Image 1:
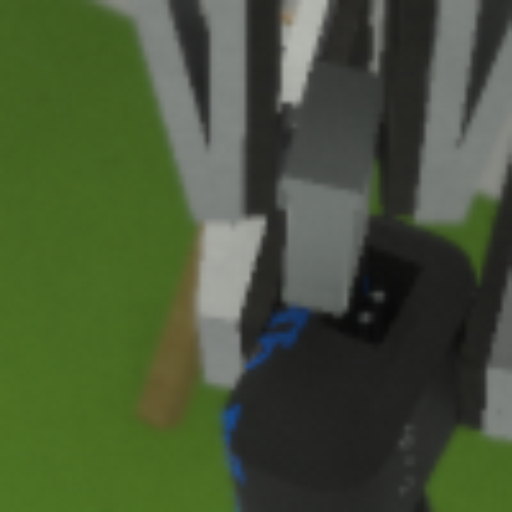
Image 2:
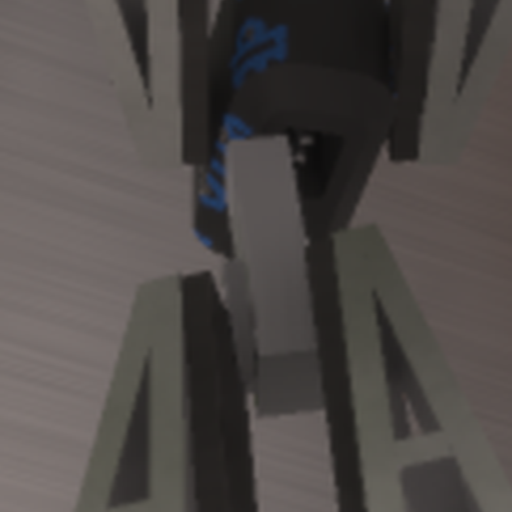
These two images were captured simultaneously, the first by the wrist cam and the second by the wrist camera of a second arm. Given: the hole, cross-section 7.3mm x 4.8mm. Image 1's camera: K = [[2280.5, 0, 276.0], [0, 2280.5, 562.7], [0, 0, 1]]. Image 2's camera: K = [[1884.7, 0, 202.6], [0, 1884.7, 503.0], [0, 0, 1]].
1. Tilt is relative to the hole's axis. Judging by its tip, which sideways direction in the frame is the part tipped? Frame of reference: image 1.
Left

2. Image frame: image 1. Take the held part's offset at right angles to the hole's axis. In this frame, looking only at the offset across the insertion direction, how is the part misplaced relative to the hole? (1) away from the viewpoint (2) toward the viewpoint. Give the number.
1

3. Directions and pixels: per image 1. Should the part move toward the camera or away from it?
toward

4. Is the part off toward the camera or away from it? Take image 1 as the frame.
away

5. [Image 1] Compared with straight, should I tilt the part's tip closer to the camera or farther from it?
Closer to the camera.

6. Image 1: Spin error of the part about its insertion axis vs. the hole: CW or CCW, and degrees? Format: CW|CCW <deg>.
CCW 13

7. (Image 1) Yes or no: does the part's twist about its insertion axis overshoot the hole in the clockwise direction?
No

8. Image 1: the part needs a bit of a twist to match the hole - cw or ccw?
cw

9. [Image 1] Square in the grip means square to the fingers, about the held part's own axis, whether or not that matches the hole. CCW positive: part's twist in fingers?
-14°

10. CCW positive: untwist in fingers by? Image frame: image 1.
+14°

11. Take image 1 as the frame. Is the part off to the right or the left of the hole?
It's off to the left.
